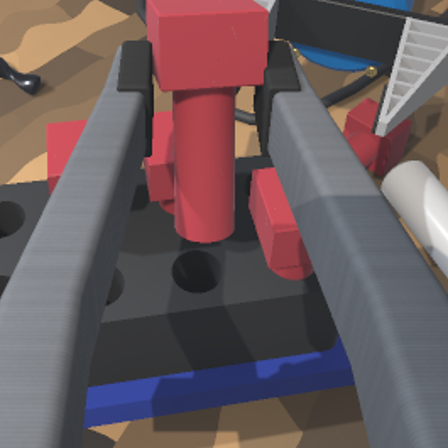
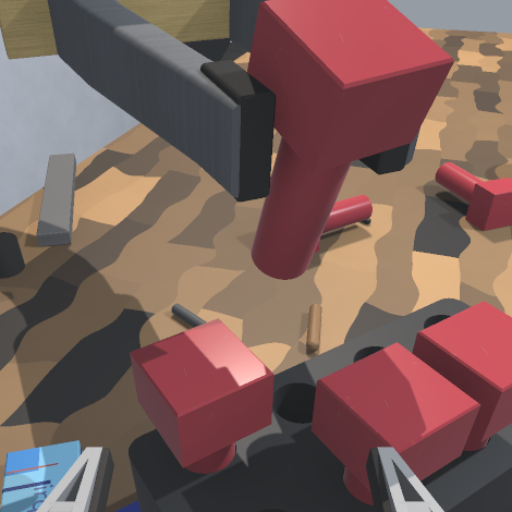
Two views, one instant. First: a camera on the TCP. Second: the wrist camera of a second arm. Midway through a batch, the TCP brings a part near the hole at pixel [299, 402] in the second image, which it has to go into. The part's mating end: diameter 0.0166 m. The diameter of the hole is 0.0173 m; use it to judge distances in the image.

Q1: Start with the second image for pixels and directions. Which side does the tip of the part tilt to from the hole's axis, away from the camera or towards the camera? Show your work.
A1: If it were straight, the part would be seen about 59° from end-on
It's seen about 42° from end-on
Its top leans 59 - 42 = 17° towards the camera, so its tip points away from the camera
Final answer: away
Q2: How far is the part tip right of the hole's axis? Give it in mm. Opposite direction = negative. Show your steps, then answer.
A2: Tip at (280, 255), hole at (299, 402)
Gap along the axis ≈ 43.6 mm
Pushed straight in, it lands at (274, 370)
Its miss has a component of 27.3 px left
Scale that way ≈ 3.14 px/mm
Offset = 27.3 / 3.14 = 8.7 mm
Final answer: -8.7
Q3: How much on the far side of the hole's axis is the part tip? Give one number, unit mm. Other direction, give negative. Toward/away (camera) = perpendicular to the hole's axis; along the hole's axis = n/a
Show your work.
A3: The second image: tip at (280, 255), hole at (299, 402)
The first image: tip at (204, 226), hole at (196, 271)
Let g be the gap along the axis, d the offset away from the second image's camera, and s the offset to the right in the second image
s ≈ -8.7 mm
In the second image it looks 39.8 mm out along the axis: 0.69 g + 0.72 d + 0.03 s = 39.8
In the first image it looks 12.1 mm out along the axis: 0.58 g - 0.73 d + 0.36 s = 12.1
Solving: g = 43.6 mm, d = 13.8 mm
Final answer: 13.8
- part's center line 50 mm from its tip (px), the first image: (203, 54)
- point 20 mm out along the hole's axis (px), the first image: (198, 233)
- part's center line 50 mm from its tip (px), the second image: (334, 96)
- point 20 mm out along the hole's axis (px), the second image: (304, 353)
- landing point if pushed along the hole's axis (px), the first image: (200, 313)
